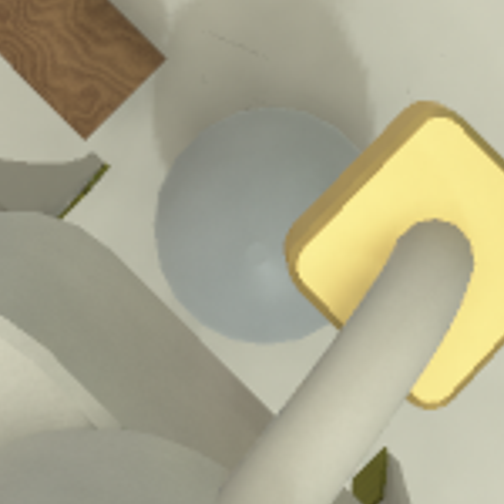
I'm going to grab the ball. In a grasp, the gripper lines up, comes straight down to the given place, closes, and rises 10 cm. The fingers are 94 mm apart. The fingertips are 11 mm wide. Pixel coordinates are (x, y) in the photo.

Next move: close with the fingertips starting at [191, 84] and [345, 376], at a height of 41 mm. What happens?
It's held firmly, and lifts cleanly.
